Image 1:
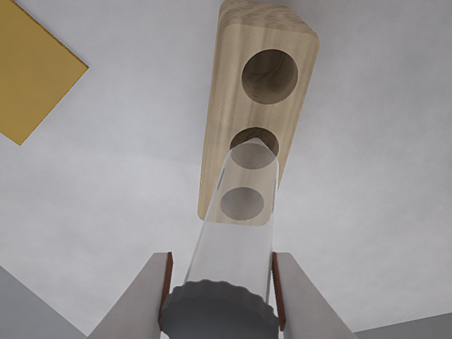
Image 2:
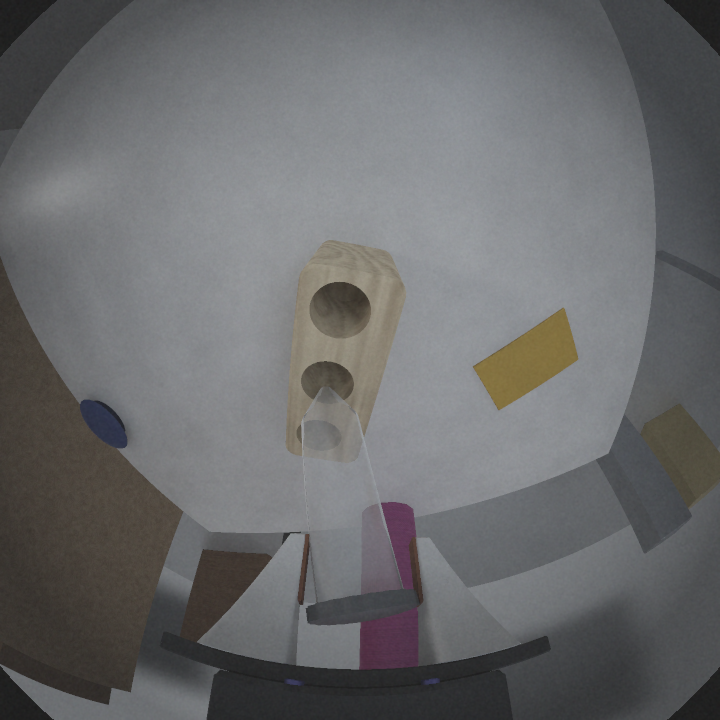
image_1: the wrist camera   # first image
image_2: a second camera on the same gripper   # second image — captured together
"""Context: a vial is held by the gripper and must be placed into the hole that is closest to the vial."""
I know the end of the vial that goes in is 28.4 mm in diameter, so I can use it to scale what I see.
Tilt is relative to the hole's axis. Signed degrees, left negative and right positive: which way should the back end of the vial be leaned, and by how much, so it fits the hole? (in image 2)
-11°
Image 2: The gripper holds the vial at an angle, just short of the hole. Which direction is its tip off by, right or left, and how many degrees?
Left, 11 degrees
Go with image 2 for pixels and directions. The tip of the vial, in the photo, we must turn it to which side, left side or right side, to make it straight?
right
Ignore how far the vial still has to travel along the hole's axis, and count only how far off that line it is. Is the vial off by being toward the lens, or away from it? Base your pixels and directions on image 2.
Away from the lens, 5 mm.
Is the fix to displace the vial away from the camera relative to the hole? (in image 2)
No
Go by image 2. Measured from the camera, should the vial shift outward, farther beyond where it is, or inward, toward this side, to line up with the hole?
Inward
